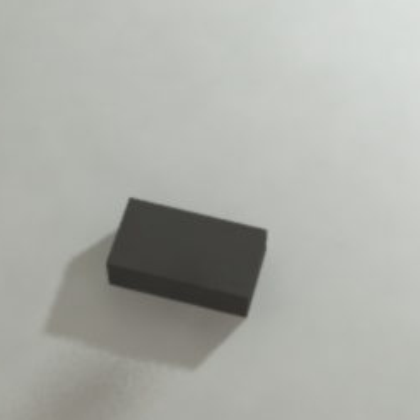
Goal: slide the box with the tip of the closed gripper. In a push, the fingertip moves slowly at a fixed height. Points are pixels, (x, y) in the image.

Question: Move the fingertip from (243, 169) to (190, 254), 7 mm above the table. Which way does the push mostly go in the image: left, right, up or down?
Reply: down

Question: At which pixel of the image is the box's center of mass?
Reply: (187, 257)

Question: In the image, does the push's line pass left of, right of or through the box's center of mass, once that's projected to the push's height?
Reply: Through it

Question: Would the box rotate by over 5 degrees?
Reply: No.
